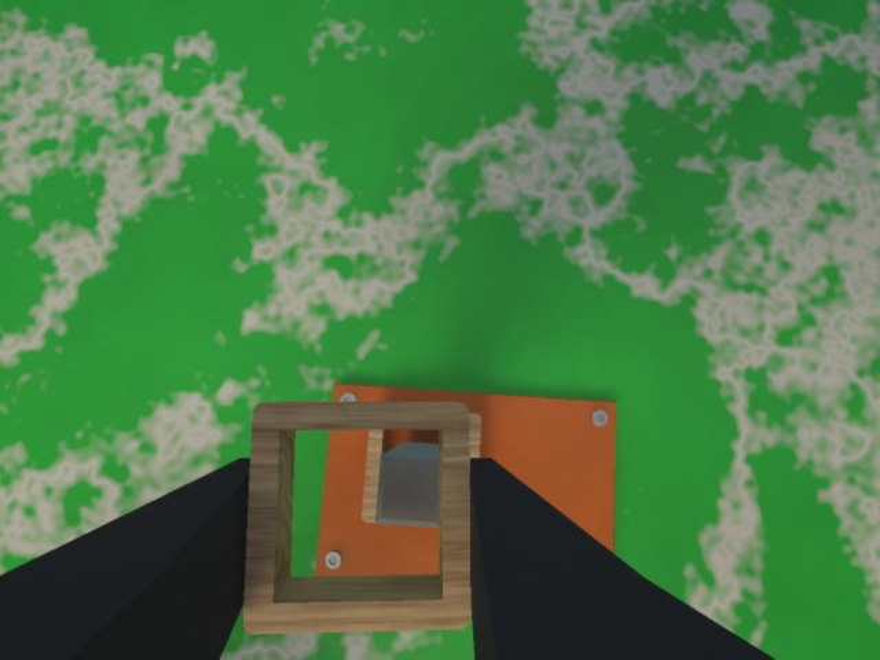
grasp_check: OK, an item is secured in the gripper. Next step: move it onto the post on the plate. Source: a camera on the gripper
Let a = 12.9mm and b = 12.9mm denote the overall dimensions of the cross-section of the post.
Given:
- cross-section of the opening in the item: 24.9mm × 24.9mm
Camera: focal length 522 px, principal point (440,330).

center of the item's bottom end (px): (366,499)
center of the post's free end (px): (410,492)
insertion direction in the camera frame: [0.01, 0.17, 0.99]
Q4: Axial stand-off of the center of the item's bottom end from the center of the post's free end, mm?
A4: Unclear from nearly end-on: probably 4 to 16 mm. A side view would help.
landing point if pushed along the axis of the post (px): (376,489)
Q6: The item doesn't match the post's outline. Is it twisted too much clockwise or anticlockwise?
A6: anticlockwise
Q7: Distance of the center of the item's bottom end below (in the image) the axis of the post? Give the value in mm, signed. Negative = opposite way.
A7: -0.5
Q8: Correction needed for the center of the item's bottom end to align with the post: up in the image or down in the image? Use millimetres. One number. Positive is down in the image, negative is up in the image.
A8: +0.5
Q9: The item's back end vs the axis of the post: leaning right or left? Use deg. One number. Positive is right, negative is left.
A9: +4
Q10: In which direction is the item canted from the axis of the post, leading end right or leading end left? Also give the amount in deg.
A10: 4° left
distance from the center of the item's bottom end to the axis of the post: 6.7 mm
